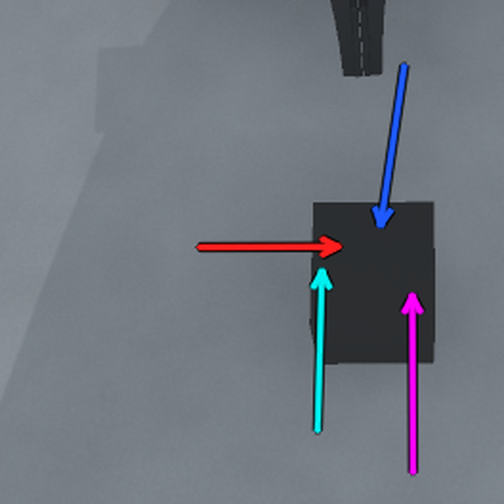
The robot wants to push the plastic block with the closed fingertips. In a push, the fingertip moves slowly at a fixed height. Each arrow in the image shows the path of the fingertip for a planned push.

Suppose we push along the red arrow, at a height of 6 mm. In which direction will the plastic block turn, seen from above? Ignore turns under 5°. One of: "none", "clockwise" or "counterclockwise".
clockwise

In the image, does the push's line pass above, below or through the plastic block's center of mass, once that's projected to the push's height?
Above it

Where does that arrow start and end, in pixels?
From (199, 247) to (338, 246)
